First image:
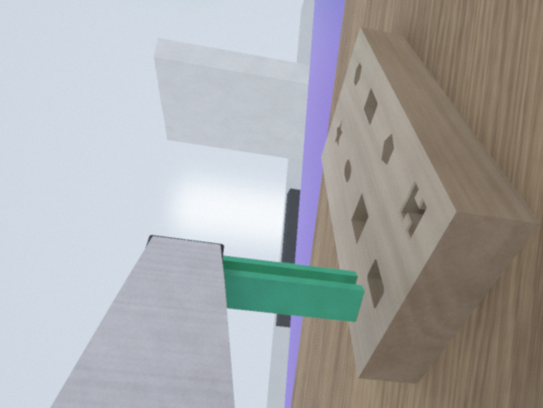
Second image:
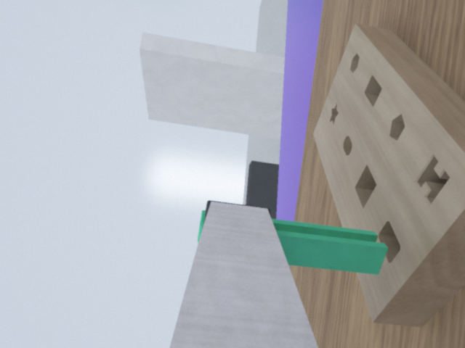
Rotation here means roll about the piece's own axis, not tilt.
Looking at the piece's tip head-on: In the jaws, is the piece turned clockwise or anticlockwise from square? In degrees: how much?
Clockwise, 17.9°
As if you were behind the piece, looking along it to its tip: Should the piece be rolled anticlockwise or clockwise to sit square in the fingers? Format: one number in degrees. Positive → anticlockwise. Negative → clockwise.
-17.9
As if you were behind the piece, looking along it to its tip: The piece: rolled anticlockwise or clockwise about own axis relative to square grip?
Anticlockwise
